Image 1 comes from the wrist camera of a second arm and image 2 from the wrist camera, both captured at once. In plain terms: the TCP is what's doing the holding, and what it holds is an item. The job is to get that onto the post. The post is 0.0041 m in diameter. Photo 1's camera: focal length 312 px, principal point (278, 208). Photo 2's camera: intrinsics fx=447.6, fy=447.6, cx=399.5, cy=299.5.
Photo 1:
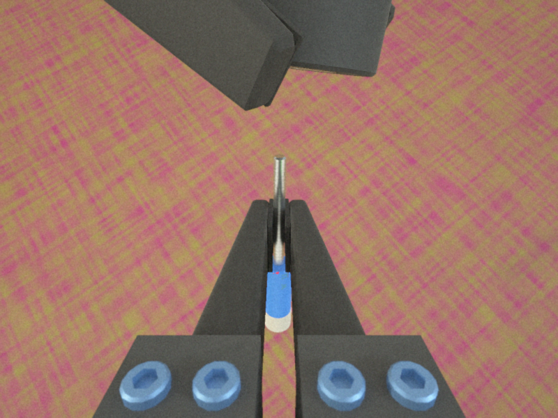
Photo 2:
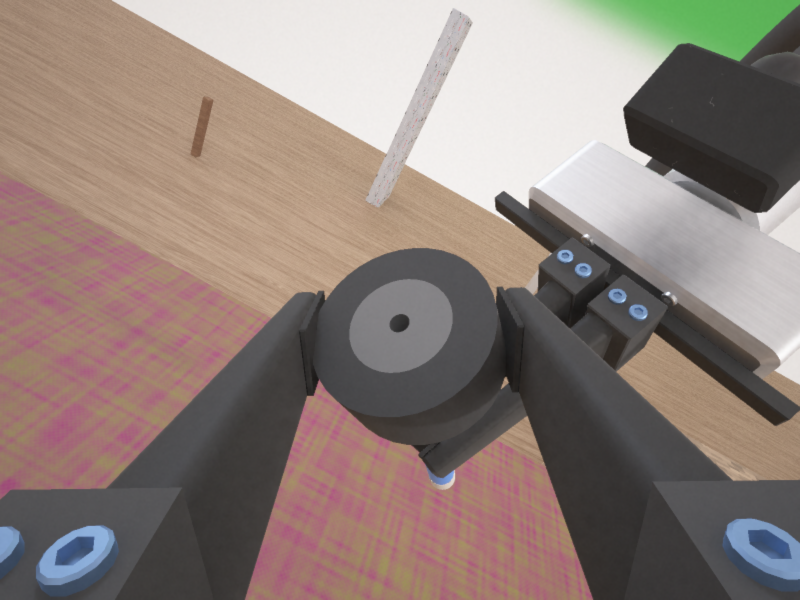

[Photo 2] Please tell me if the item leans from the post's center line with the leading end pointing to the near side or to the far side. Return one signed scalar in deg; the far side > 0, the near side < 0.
-2

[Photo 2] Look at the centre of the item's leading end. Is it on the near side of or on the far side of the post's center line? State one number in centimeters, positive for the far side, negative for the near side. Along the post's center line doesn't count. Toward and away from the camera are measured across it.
0.4

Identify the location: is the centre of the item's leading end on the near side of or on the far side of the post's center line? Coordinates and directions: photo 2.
Far side

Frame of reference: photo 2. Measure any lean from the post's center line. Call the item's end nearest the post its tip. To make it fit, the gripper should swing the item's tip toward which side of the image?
Left

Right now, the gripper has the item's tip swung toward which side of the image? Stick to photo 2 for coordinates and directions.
Right
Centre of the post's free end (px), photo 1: (279, 156)
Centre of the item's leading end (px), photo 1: (292, 67)
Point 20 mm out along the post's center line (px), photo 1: (280, 88)
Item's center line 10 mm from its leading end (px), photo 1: (297, 24)
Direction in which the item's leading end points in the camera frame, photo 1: [-0.11, 0.91, 0.40]
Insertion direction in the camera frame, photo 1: [-0.01, 0.86, 0.52]
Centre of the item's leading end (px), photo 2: (422, 361)
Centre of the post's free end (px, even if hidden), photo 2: (427, 413)
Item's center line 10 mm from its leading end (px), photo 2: (411, 343)
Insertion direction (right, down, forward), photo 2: [0.13, 0.56, 0.82]
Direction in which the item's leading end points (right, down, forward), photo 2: [0.29, 0.54, 0.79]
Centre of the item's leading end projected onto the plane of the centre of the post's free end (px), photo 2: (429, 400)
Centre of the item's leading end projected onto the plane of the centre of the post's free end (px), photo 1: (289, 160)

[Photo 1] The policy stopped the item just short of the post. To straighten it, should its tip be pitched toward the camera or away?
Its tip should be pitched away from the camera.

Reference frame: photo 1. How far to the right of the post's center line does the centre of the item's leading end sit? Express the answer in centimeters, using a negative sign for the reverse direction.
0.3

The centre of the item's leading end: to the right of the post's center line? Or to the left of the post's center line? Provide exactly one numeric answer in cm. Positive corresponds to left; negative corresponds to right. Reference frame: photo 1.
-0.3
